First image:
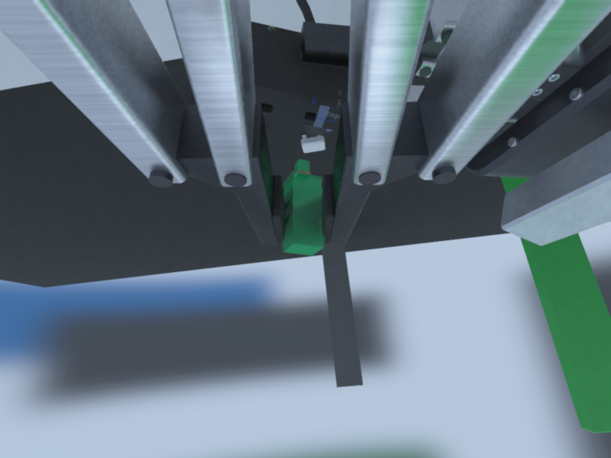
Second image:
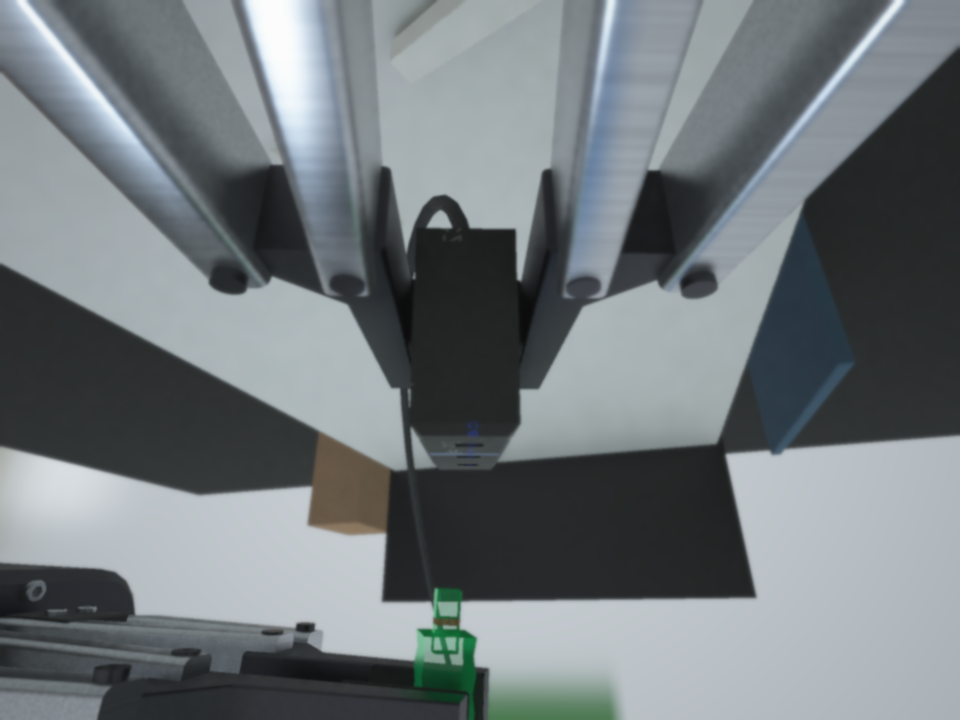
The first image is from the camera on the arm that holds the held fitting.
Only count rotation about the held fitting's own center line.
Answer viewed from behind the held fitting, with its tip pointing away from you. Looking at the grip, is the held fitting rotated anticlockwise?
No

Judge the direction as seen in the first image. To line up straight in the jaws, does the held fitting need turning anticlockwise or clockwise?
Anticlockwise

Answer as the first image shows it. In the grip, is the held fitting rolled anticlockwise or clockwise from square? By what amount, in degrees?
23° clockwise
